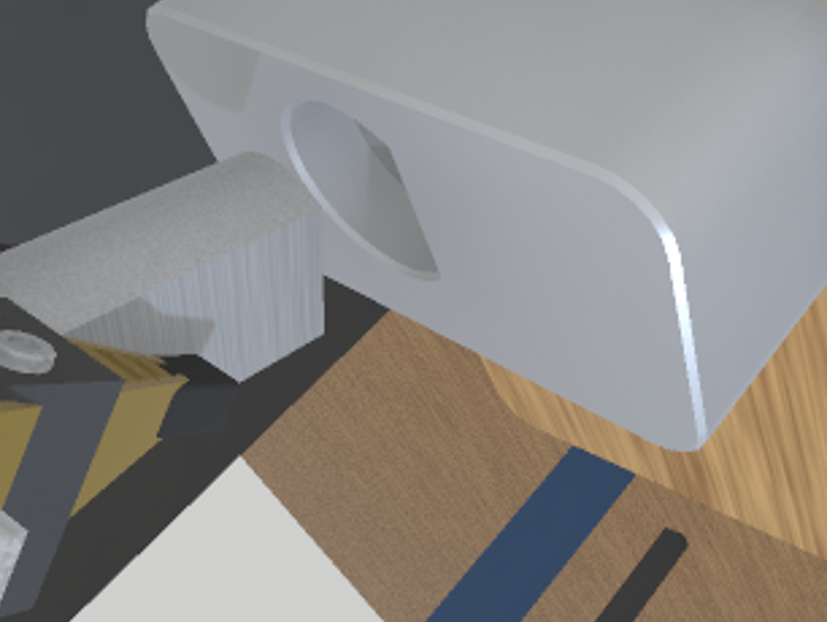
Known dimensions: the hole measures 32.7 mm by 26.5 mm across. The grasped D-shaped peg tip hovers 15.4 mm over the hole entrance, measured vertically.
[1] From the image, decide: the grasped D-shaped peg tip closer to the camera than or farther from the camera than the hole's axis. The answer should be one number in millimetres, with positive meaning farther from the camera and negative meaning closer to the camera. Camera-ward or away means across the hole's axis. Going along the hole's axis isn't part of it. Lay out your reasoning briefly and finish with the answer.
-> Tip at (285, 245), hole at (365, 195)
Gap along the axis ≈ 15.4 mm
Pushed straight in, it lands at (358, 181)
Its miss has a component of 3.9 px closer to the camera
Scale that way ≈ 2.61 px/mm
Offset = 3.9 / 2.61 = 1.5 mm
Final answer: -1.5
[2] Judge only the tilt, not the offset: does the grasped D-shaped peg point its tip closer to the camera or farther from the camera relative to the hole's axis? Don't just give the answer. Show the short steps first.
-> If it were straight, the grasped D-shaped peg would be seen about 72° from end-on
It's seen about 62° from end-on
Its tail end leans 72 - 62 = 10° closer to the camera, so its tip points farther from the camera
Final answer: farther
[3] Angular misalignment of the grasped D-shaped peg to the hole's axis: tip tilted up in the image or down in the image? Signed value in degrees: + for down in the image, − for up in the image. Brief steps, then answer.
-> Tip at (285, 245)
20 mm back along its center line: (163, 306)
If it were straight, that would be at (179, 338)
The difference has a component of 34.2 px up in the image
At about 7.71 px/mm, that's 34.2 / 7.71 = 4.4 mm
Its tail end leans asin(4.4 / 20) = 13° that way, so its tip points down in the image
Final answer: +13
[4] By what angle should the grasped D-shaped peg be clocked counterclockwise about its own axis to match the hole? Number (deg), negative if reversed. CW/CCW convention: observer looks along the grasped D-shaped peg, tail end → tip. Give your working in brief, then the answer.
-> Across its tip, its midline runs from (236, 208) to (337, 285)
Matched to the hole, that would run from (238, 220) to (336, 272)
So it's rolled about 11° clockwise
Final answer: +11
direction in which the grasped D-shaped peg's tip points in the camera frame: [0.62, -0.46, 0.63]
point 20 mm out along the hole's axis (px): (270, 279)
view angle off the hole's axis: 67°
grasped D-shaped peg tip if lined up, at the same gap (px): (293, 259)
